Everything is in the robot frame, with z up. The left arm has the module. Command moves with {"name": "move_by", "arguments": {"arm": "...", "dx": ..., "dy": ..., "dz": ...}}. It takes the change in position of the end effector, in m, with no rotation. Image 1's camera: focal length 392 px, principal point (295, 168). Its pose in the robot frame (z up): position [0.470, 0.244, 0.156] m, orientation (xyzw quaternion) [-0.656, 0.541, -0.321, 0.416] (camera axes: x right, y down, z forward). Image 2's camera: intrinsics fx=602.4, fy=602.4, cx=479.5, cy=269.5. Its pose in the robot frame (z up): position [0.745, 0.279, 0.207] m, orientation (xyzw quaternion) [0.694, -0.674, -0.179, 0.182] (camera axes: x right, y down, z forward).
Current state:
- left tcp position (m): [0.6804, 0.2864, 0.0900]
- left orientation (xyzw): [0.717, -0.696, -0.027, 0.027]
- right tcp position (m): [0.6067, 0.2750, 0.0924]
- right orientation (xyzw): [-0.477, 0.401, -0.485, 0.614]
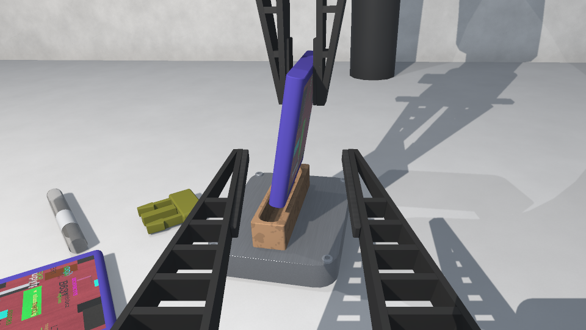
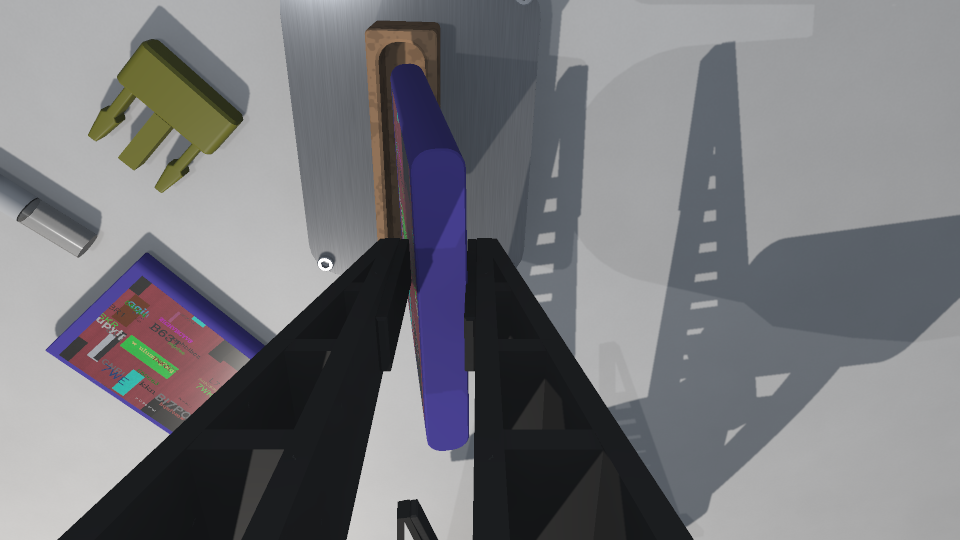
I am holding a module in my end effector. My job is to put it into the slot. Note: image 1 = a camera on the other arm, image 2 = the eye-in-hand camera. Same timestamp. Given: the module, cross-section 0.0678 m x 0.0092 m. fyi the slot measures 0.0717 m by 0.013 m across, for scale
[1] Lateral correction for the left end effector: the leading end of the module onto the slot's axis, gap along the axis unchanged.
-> {"name": "move_by", "arguments": {"arm": "left", "dx": 0.0019, "dy": 0.0035, "dz": 0.0000}}
